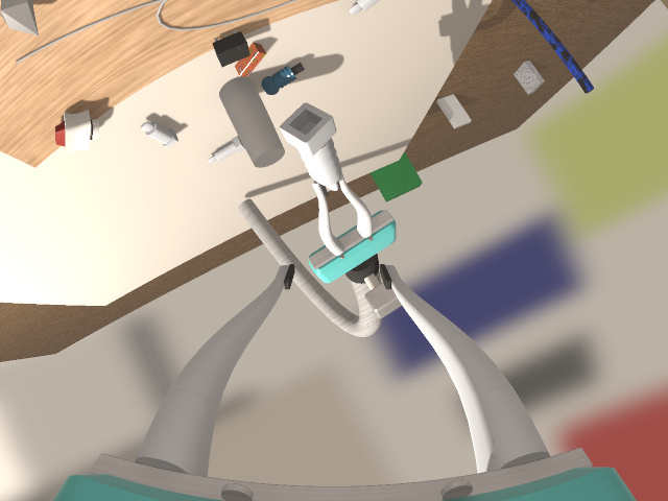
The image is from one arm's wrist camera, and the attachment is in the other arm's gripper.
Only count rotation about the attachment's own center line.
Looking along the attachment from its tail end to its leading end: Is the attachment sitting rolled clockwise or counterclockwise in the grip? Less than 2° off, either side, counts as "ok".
clockwise

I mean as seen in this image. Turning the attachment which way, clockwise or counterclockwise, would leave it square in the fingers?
clockwise

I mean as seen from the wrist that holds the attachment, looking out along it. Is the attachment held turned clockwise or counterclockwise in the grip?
clockwise
